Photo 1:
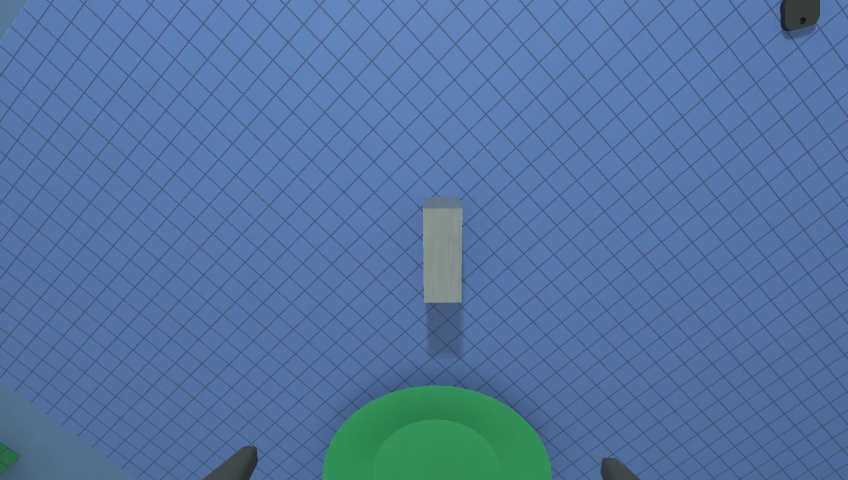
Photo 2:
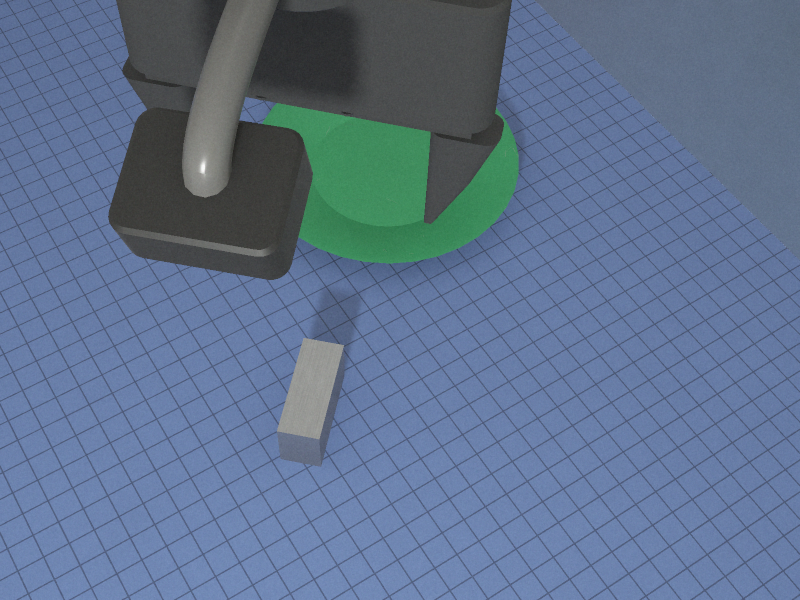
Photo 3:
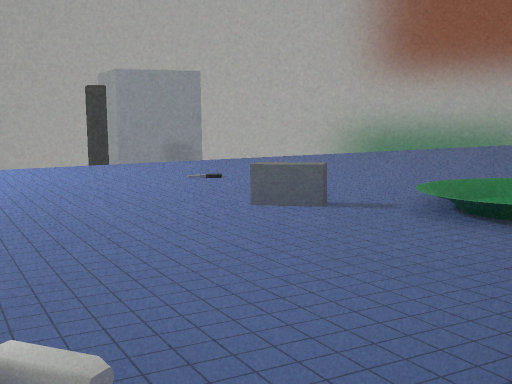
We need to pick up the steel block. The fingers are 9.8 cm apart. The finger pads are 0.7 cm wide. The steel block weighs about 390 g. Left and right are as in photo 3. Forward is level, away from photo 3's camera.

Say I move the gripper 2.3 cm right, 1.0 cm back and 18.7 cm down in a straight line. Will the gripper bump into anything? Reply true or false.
false
